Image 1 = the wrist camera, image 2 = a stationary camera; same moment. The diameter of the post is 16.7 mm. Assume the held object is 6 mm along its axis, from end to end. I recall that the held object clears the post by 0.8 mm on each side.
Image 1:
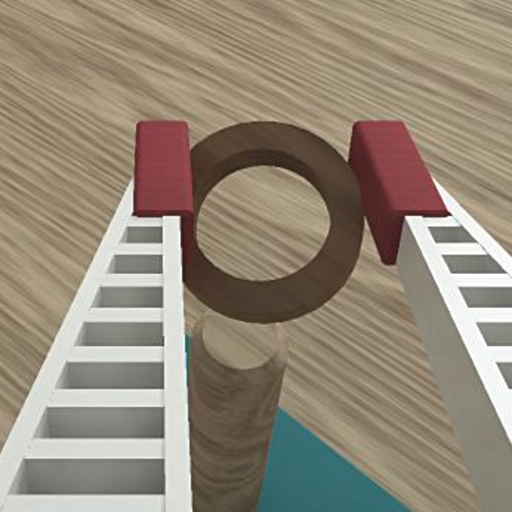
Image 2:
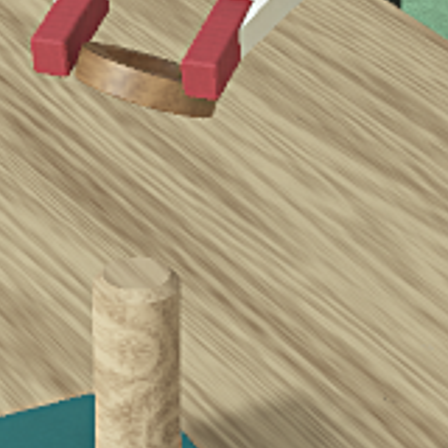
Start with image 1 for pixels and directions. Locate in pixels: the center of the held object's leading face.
(262,227)
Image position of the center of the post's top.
(240,335)
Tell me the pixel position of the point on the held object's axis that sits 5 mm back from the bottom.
(260,214)
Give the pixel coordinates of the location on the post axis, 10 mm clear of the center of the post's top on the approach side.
(244,300)
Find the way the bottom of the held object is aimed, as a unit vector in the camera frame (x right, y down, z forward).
[0.18, 0.41, 0.90]
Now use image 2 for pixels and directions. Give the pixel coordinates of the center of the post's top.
(136,273)
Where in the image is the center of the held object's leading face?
(143,95)
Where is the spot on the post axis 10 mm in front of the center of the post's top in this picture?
(135,226)
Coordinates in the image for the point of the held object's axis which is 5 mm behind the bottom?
(151,69)
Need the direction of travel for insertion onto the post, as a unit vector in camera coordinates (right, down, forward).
[0.02, 0.85, 0.52]
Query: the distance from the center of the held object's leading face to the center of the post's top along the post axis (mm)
34.3 mm
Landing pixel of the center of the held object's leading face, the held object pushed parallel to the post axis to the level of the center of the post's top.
(145,259)
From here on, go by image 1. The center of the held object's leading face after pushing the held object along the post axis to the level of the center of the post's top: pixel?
(244,364)
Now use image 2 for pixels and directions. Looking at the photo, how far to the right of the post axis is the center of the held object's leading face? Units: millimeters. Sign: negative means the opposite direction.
+1.8
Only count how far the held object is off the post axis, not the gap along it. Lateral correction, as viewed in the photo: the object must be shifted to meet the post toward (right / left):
Left
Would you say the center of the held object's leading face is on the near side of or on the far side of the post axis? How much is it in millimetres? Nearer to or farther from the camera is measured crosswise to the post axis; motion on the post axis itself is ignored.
Far side, 5.3 mm
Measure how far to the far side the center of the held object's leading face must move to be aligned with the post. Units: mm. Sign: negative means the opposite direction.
-5.3
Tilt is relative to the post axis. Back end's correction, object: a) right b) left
b
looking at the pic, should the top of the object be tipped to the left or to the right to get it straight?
left
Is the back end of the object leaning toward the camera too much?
No
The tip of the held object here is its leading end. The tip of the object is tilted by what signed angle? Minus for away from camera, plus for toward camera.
+17.0°
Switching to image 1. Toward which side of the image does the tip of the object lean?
Right
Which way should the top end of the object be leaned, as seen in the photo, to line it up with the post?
Right
